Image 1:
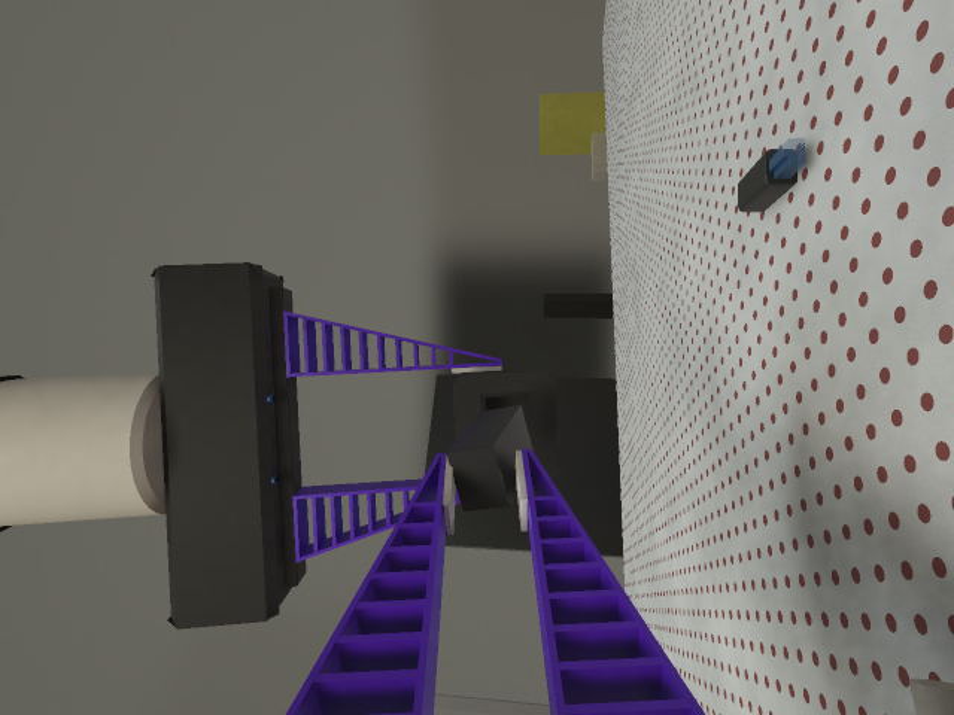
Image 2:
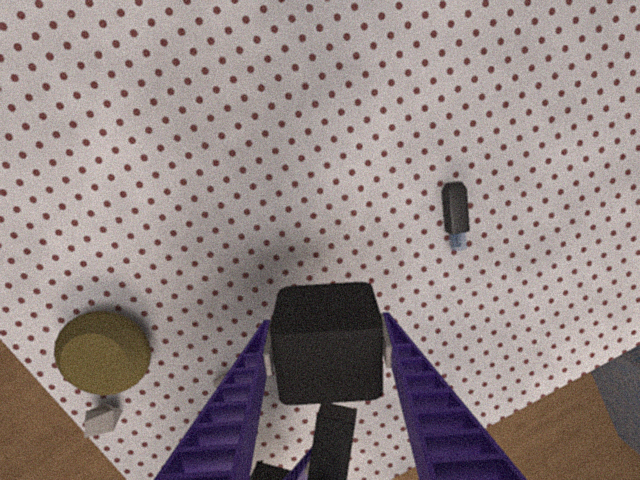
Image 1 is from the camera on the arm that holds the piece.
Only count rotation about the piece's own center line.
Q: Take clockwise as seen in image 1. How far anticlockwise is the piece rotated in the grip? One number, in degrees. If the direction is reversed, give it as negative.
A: 12.2
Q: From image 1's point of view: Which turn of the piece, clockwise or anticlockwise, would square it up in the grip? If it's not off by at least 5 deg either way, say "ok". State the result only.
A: Clockwise
